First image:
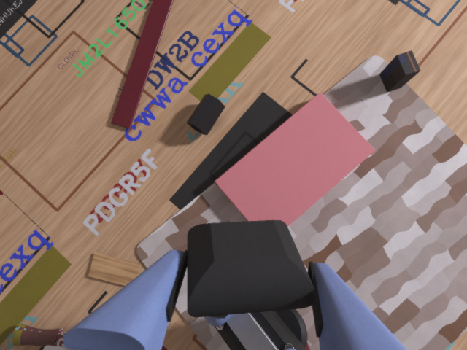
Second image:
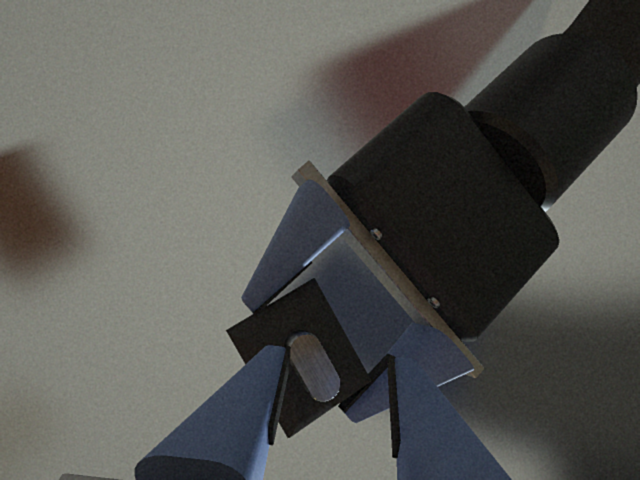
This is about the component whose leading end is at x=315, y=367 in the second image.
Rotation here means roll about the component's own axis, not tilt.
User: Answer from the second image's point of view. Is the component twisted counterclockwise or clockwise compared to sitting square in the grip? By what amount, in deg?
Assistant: clockwise, 12 degrees

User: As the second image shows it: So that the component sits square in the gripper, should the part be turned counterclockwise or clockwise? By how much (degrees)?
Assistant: counterclockwise, 12 degrees

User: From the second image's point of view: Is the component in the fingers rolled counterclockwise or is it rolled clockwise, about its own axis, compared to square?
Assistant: clockwise

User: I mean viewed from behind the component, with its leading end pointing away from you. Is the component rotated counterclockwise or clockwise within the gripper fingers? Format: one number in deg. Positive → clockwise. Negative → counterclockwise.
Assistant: -12
